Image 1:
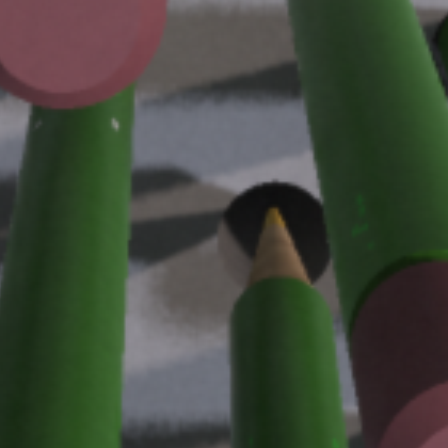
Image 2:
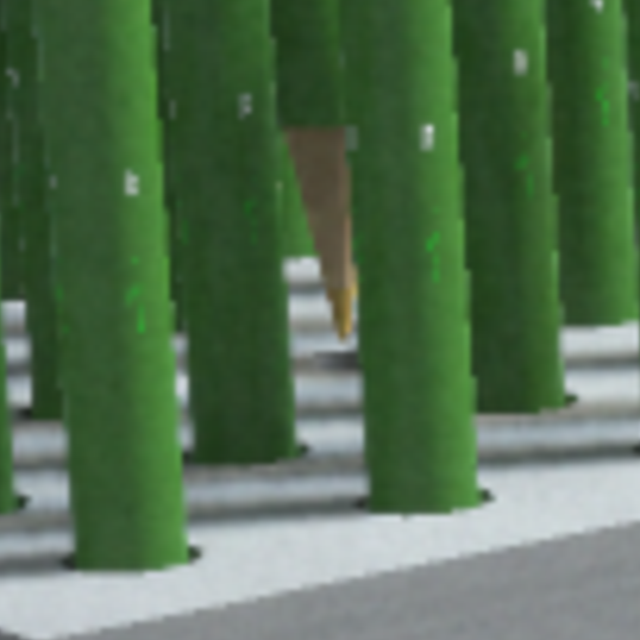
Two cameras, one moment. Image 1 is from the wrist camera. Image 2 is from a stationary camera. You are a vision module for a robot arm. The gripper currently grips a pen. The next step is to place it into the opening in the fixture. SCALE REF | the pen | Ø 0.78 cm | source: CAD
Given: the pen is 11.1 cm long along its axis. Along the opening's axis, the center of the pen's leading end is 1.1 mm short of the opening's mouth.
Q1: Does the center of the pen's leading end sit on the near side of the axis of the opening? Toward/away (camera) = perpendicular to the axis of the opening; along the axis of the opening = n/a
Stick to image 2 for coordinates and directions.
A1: No
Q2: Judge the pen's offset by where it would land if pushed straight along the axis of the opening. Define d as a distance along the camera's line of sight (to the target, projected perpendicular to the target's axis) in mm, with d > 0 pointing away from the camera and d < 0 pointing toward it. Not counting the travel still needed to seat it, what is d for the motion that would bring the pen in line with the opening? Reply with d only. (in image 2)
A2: -2.9
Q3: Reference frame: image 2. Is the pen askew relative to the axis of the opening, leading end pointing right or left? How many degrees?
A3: 1° right
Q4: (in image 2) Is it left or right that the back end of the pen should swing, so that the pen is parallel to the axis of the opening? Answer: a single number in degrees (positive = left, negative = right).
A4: -1
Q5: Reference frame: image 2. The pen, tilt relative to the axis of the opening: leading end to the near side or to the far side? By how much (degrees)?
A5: 1° to the far side
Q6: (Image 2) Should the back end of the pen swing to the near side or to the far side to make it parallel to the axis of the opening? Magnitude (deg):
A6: 1° to the far side
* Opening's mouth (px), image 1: x=275, y=239
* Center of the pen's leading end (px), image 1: x=273, y=212
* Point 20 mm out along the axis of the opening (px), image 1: x=290, y=367
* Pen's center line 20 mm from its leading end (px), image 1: x=282, y=343
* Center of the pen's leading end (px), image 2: x=344, y=341
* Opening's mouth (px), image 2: x=343, y=361
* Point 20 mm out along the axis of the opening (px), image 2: x=327, y=111
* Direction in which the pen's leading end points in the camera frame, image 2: [0.10, 0.98, 0.18]
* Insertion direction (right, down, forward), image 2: [0.07, 0.98, 0.17]
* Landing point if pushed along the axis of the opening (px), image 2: x=344, y=354
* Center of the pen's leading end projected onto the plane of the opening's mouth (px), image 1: x=272, y=206
